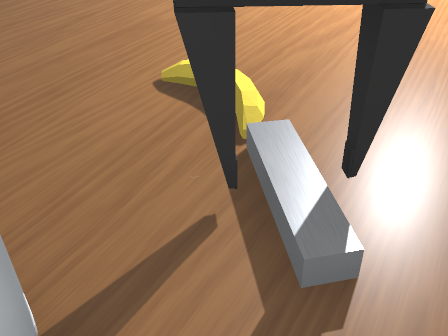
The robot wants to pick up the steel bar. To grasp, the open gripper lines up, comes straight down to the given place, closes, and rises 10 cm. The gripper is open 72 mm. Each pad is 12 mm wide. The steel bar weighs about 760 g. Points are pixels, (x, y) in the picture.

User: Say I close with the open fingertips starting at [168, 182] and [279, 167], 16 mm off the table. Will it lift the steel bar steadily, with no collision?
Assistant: No
